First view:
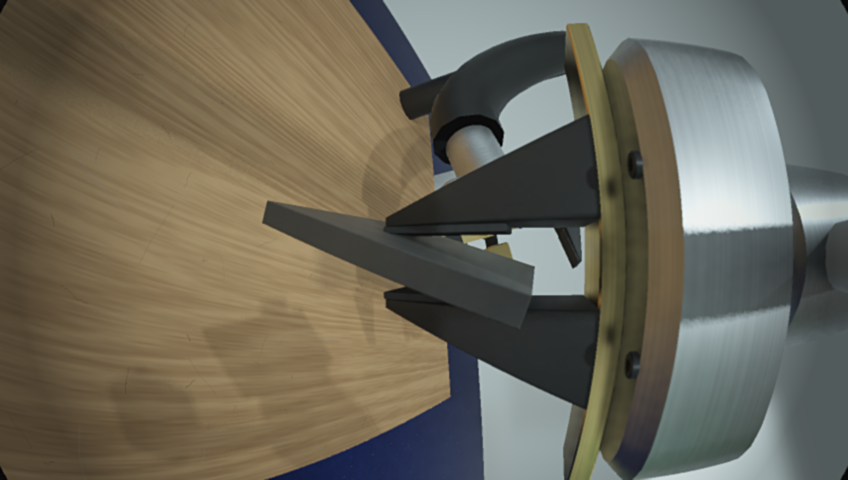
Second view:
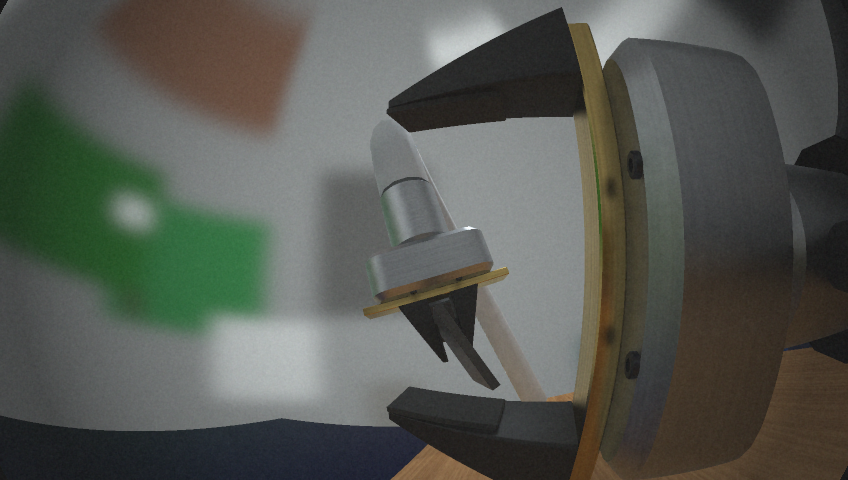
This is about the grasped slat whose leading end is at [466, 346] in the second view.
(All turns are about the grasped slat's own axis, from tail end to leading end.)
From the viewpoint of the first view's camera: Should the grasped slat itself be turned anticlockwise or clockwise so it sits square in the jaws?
anticlockwise
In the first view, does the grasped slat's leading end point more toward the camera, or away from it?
away
